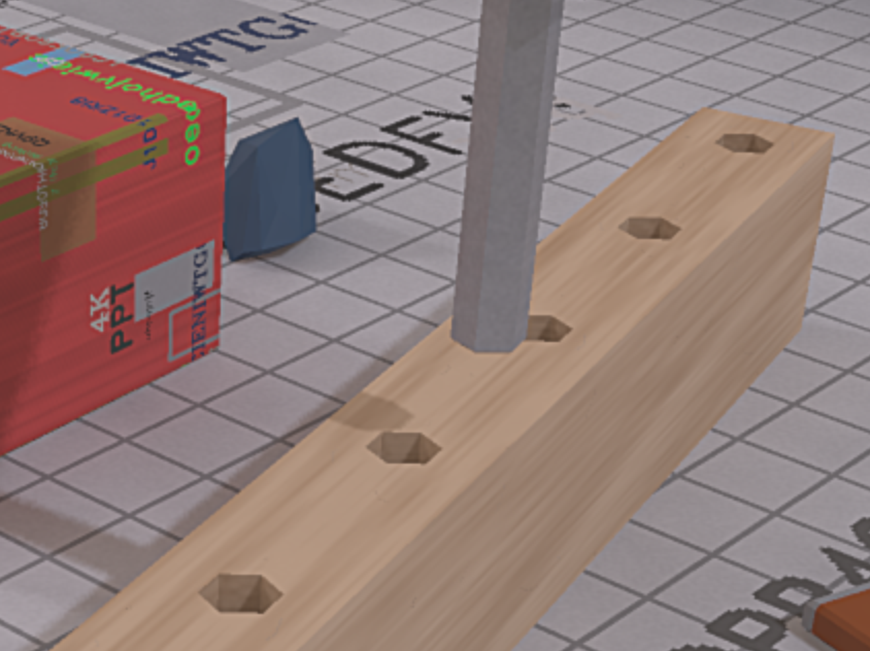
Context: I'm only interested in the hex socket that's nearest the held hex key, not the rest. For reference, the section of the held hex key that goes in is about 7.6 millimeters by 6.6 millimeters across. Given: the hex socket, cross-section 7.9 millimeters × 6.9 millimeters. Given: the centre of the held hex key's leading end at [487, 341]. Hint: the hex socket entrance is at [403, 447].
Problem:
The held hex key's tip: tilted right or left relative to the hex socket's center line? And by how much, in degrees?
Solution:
0.3 degrees left
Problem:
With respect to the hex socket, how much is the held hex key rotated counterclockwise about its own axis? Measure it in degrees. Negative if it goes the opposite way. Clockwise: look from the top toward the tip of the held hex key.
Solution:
3.7
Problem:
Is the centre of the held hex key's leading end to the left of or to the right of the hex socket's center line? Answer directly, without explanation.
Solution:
right
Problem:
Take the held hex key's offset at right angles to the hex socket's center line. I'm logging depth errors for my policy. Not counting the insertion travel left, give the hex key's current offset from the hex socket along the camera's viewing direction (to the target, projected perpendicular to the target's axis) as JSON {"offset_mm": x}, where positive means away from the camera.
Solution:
{"offset_mm": 1}
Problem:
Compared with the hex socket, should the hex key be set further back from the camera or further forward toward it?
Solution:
Further forward
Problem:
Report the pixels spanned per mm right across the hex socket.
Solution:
9.9
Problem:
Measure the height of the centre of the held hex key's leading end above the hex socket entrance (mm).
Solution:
12
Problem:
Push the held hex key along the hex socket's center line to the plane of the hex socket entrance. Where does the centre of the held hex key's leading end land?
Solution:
[477, 447]
